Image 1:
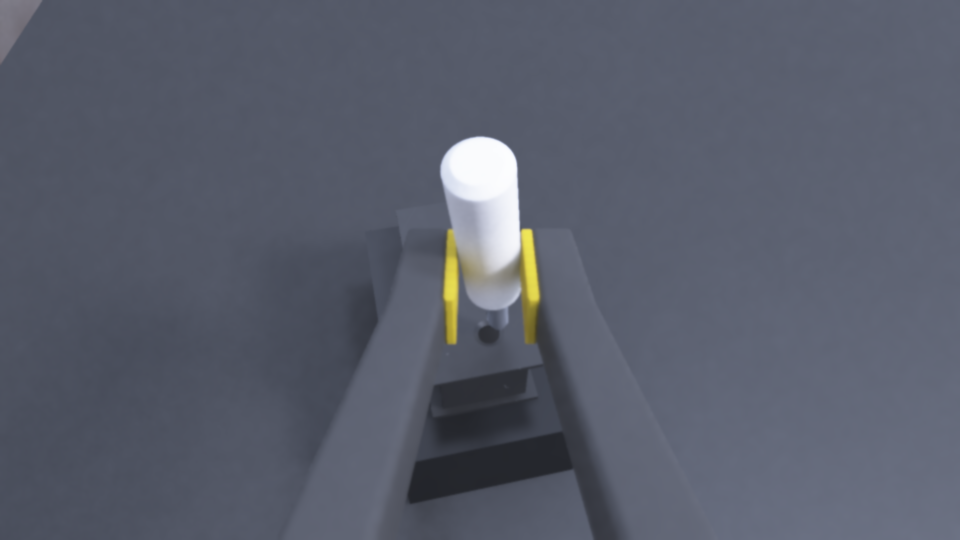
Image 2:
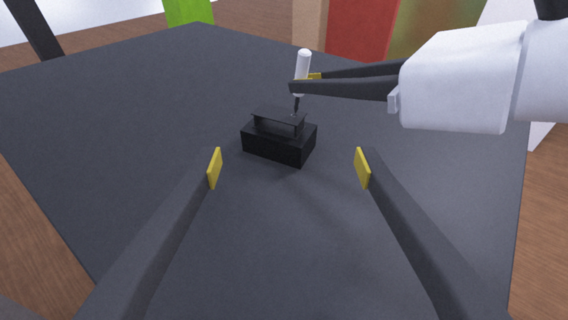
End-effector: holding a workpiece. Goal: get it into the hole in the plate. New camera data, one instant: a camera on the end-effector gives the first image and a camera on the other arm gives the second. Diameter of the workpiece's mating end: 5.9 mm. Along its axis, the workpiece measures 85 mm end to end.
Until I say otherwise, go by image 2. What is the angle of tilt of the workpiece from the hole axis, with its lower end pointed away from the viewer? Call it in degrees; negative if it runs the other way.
9
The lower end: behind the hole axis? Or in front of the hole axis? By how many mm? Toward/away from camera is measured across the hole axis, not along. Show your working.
Image 2: lower end at (295, 113), hole at (294, 115)
Image 1: lower end at (499, 330), hole at (488, 333)
Let g be the gap along the axis, d the offset away from image 2's camera, and s the offset to the right in image 2
s ≈ 1.6 mm
In image 2 it looks 2.4 mm out along the axis: 0.85 g + 0.53 d = 2.4
In image 1 it looks 3.1 mm across the axis (right is positive): 0.8 d + 0.6 s = 3.1
Solving: g = 1.2 mm, d = 2.7 mm
Answer: 2.7 mm behind
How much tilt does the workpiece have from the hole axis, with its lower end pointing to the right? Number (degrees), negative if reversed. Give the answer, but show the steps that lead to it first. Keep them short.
Lower end at (295, 113)
50 mm back along its center line: (300, 79)
If it were straight, that would be at (296, 76)
The difference has a component of 4.2 px to the right
At about 0.87 px/mm, that's 4.2 / 0.87 = 4.8 mm
Its top leans asin(4.8 / 50) = 6° that way, so its lower end points to the left
Answer: -6
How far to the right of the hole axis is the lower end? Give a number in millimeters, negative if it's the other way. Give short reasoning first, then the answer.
Lower end at (295, 113), hole at (294, 115)
Gap along the axis ≈ 1.2 mm
Pushed straight in, it lands at (295, 114)
Its miss has a component of 1.3 px to the right
Scale that way ≈ 0.78 px/mm
Offset = 1.3 / 0.78 = 1.7 mm
Answer: 1.7
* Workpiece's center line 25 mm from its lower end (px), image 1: (495, 295)
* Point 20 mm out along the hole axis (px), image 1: (489, 294)
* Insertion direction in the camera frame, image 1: [0.00, 0.60, 0.80]
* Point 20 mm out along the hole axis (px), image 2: (294, 101)
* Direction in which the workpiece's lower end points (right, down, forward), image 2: [-0.08, 0.62, 0.78]
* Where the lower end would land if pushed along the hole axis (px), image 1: (499, 332)
